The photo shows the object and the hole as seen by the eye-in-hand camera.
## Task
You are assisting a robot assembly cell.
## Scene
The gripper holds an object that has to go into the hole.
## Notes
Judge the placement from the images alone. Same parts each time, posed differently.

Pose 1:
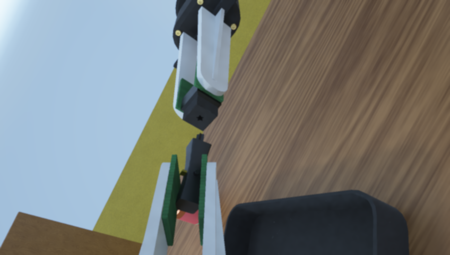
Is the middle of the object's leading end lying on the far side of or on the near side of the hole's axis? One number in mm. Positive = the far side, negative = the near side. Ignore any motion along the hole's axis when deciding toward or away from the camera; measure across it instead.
-4.2

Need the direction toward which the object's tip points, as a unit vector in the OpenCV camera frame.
[0.10, -0.75, 0.65]

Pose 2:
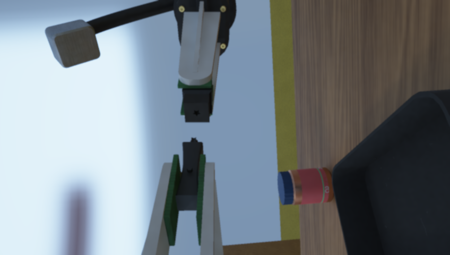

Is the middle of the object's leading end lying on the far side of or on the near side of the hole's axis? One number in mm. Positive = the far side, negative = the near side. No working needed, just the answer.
0.0

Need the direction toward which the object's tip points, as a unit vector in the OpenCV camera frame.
[-0.01, -0.64, 0.77]

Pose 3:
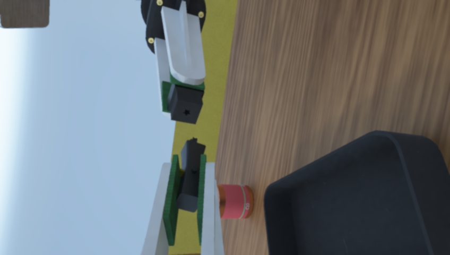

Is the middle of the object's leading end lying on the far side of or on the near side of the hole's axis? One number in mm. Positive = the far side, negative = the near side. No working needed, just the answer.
4.8

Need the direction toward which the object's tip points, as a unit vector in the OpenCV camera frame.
[-0.01, -0.64, 0.77]

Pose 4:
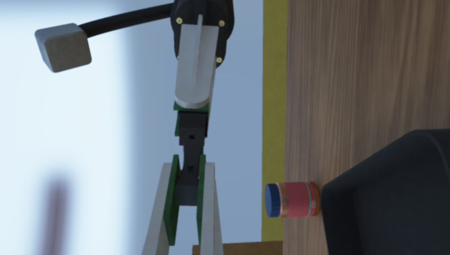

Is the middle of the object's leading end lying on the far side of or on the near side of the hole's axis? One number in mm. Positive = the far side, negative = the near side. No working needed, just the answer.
-3.0

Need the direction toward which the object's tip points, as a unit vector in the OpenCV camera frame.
[-0.01, -0.44, 0.90]

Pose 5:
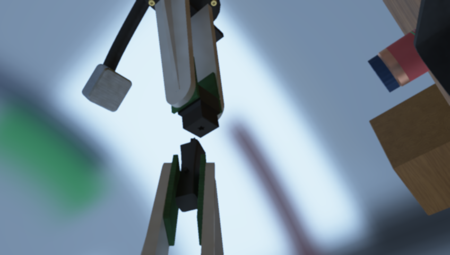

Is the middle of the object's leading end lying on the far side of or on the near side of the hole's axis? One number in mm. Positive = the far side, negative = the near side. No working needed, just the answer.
-5.8

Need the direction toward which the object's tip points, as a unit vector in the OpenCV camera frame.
[-0.01, -0.64, 0.77]

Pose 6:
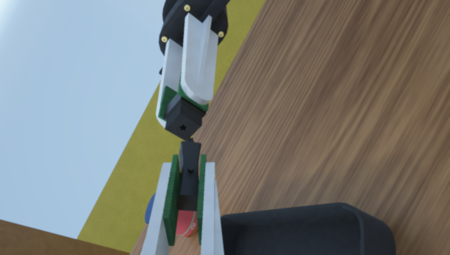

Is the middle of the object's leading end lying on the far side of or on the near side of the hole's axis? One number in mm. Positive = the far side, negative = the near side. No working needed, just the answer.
-0.8

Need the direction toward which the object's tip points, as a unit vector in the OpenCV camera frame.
[-0.07, -0.64, 0.76]

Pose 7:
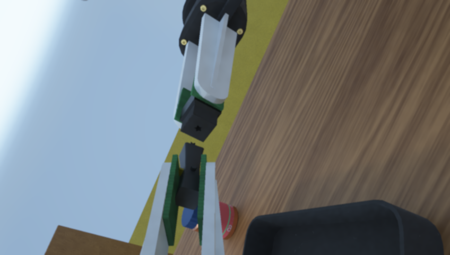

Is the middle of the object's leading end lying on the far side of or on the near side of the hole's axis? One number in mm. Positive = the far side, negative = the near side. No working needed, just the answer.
5.5

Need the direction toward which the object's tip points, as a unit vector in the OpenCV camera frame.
[-0.05, -0.51, 0.86]

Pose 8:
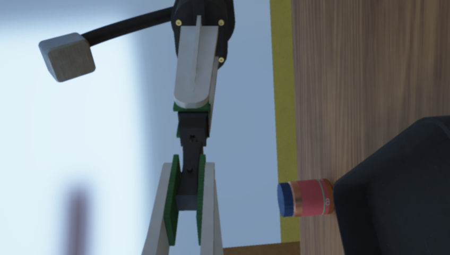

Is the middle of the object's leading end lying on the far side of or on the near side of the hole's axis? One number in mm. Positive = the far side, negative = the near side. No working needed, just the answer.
-6.5

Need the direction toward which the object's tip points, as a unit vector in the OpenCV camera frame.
[-0.01, -0.64, 0.77]
